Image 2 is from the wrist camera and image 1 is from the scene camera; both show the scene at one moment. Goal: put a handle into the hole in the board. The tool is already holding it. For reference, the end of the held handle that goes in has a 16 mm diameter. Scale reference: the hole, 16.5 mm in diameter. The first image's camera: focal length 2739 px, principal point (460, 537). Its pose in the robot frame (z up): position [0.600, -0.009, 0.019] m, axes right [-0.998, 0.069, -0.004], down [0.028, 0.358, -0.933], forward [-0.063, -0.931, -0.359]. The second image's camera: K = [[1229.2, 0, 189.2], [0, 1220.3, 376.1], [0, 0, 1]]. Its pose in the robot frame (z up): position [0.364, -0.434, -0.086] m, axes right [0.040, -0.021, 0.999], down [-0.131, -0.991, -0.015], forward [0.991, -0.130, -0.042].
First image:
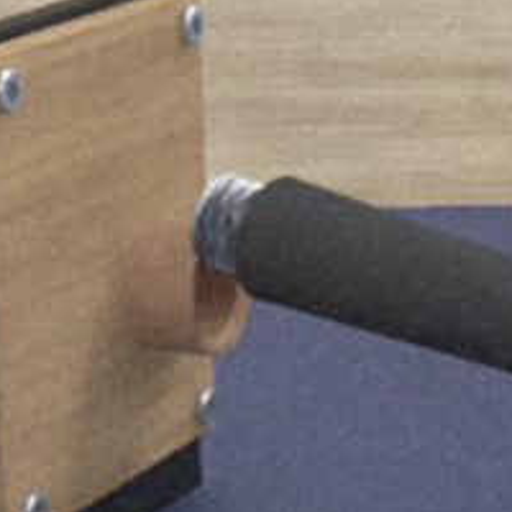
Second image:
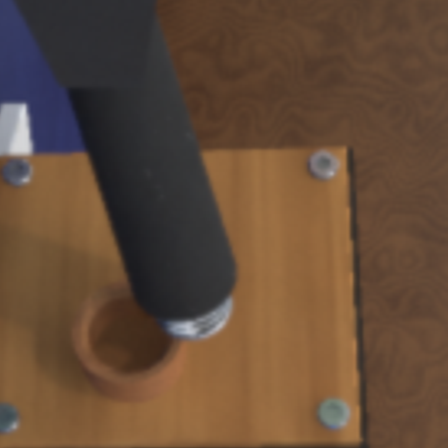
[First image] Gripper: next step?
Tilt the handle's back end 10° up in the image and 7° away from the camera, pivoting on its tip. Move the handle 11.7 mm down in the image and 7.6 mm away from the camera. Then push it straight in.
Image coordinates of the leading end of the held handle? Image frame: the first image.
(216, 219)
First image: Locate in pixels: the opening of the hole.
(221, 290)
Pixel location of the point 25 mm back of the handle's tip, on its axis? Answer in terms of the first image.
(339, 259)
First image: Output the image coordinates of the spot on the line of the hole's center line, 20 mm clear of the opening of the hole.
(328, 303)
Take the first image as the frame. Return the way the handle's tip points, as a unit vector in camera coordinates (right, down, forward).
[-0.83, -0.31, 0.46]
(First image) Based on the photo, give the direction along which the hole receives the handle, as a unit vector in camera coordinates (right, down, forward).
[-0.92, -0.14, 0.37]
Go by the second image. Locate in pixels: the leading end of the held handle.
(194, 309)
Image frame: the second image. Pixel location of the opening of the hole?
(127, 330)
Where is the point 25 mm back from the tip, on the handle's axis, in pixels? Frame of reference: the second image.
(171, 237)
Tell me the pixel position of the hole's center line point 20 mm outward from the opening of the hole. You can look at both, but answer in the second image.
(117, 291)
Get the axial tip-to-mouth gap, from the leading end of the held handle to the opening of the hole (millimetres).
1.7
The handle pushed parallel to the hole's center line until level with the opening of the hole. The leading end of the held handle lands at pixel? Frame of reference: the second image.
(194, 312)
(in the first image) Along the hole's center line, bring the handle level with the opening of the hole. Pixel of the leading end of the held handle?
(207, 218)
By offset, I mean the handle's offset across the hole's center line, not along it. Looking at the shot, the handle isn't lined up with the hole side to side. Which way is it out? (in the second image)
Right
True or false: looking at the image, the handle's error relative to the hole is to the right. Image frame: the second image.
True
